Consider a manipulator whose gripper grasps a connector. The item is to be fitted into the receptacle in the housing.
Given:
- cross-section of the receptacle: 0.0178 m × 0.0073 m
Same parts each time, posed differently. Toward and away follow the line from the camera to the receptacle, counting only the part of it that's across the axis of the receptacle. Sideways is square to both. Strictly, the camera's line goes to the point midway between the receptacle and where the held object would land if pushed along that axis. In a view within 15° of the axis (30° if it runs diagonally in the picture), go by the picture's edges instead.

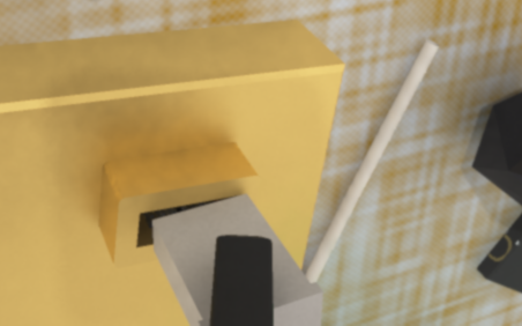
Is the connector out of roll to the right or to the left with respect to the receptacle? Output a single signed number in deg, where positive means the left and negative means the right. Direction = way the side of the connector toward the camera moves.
6.5

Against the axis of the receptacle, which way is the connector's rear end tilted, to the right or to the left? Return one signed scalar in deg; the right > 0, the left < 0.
1.2

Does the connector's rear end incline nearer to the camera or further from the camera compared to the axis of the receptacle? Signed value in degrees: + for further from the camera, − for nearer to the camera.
-2.0

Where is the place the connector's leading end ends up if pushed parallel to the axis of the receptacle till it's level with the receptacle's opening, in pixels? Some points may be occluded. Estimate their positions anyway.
(199, 219)

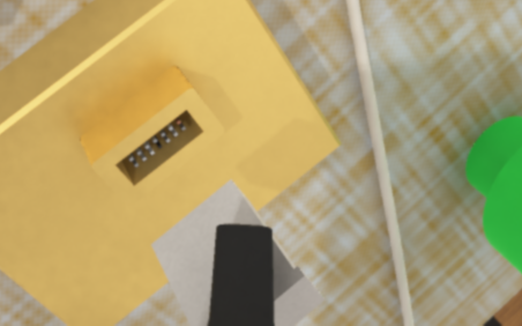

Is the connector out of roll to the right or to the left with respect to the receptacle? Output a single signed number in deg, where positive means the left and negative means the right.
1.3

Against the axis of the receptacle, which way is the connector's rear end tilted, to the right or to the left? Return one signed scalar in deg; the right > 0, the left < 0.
0.0

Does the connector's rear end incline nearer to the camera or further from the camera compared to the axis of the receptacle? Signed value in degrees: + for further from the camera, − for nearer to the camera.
0.0

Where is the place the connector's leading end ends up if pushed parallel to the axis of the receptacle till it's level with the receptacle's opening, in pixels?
(151, 137)

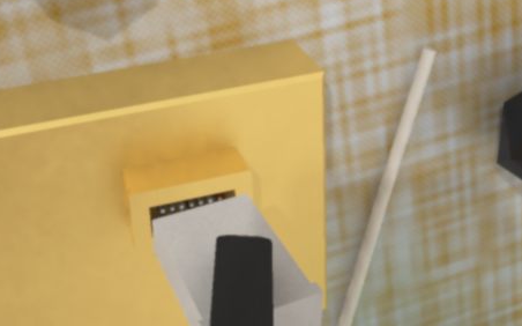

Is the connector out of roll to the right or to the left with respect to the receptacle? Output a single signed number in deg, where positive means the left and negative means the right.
-1.4

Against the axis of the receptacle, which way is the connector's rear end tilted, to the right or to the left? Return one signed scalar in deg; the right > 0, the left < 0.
5.2

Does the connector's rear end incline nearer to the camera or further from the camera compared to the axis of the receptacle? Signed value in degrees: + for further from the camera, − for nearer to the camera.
7.0

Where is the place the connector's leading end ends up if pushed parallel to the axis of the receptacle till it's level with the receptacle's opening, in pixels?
(172, 157)

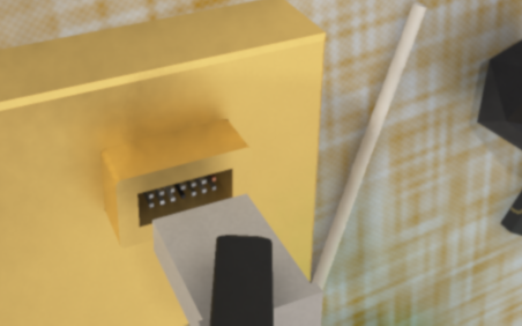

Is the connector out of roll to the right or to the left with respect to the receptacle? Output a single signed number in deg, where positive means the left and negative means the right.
0.0

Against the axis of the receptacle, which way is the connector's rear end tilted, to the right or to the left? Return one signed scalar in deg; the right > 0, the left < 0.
0.0

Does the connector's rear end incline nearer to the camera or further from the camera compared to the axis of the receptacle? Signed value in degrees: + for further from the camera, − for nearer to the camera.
0.0

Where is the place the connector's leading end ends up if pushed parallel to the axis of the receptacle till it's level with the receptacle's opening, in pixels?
(186, 197)

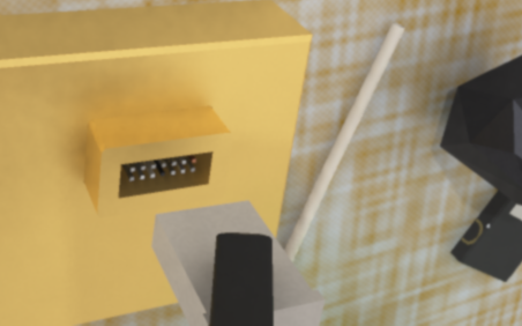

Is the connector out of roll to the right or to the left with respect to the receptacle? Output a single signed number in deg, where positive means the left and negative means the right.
-1.4

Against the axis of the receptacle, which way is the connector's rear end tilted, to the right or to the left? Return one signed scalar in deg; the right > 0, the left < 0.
0.0

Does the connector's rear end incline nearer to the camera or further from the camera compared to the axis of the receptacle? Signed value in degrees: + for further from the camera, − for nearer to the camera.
0.0

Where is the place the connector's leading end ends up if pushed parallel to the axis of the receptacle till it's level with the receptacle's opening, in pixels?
(174, 177)

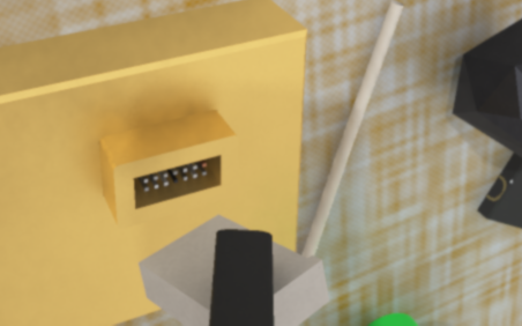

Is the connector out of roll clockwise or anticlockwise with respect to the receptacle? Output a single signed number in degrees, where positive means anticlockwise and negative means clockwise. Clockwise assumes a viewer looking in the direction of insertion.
3.5

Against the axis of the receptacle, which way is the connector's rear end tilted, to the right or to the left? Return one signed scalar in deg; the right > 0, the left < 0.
20.2

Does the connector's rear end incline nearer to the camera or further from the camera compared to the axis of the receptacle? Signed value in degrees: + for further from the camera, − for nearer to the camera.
-8.8

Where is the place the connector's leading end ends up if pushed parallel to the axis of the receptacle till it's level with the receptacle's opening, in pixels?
(148, 190)

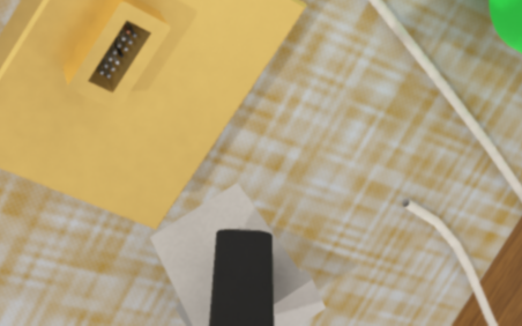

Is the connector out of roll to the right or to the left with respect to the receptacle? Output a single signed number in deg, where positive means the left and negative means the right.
-31.9

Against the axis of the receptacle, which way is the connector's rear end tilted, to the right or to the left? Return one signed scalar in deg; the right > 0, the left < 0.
3.3

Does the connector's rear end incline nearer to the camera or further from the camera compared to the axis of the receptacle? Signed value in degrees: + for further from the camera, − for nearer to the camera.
5.2

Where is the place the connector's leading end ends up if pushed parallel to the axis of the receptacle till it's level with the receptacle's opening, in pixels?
(125, 68)

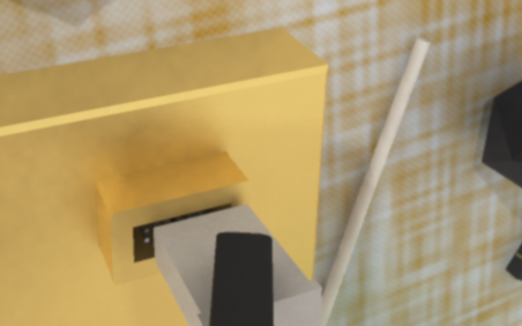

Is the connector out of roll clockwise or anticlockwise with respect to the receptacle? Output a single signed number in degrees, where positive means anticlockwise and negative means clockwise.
0.5

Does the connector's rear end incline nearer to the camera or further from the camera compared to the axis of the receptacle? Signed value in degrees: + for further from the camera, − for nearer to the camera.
-4.1

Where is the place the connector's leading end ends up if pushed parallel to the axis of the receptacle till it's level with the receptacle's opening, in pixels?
(198, 227)
